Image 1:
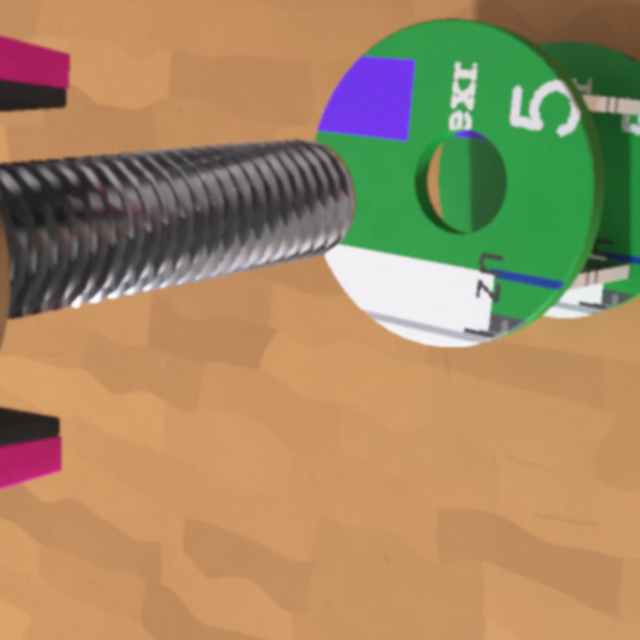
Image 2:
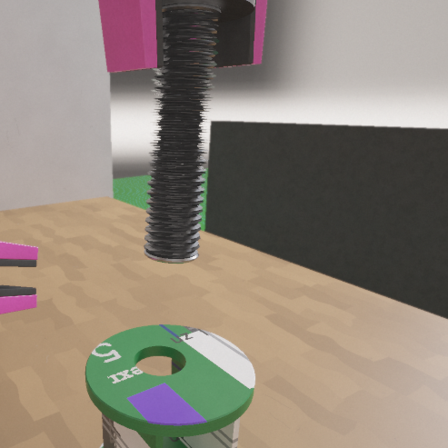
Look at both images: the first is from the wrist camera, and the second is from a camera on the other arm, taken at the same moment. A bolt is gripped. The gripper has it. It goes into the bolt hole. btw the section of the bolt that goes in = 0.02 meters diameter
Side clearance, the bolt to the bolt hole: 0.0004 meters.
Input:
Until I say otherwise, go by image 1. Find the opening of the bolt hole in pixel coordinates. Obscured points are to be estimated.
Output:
[459, 181]

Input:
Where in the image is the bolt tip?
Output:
[310, 197]

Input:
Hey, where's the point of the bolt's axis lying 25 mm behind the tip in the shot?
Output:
[209, 211]

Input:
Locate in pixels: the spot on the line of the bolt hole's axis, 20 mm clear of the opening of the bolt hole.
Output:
[404, 183]

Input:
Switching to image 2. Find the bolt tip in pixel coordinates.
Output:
[170, 255]

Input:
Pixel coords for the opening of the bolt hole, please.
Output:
[159, 359]

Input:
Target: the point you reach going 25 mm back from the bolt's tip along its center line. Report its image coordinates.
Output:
[175, 184]

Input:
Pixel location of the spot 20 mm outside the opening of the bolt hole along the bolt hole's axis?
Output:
[160, 315]

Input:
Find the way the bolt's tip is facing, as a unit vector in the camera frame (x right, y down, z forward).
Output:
[-0.03, 0.95, 0.32]

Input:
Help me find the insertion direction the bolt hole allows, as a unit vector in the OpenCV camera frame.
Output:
[0.02, 0.93, 0.36]

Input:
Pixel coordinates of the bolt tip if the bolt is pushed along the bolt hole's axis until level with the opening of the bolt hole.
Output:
[168, 361]

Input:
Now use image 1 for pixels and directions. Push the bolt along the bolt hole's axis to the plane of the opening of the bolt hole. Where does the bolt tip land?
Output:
[446, 191]

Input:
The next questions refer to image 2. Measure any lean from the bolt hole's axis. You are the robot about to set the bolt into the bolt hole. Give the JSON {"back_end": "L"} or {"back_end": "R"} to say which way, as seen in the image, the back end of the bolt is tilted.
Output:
{"back_end": "R"}

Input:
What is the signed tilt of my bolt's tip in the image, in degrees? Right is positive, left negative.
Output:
-3°

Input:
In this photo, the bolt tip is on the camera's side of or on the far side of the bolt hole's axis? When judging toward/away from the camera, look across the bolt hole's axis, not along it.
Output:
Camera's side

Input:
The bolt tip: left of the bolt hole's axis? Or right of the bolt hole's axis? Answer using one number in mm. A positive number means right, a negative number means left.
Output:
+3.4

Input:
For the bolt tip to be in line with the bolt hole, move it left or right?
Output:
Left

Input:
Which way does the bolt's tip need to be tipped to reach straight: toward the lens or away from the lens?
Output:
Away from the lens, by 2°.

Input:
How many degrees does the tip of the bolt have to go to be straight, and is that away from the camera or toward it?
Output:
2°, away from the camera
